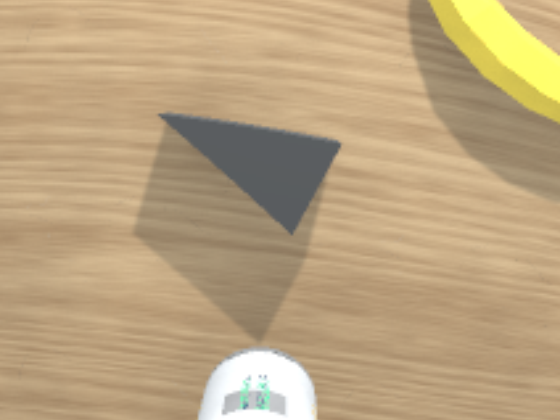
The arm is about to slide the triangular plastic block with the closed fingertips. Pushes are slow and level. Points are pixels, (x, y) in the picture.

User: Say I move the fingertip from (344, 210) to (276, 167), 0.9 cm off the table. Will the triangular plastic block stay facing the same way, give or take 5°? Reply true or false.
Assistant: true
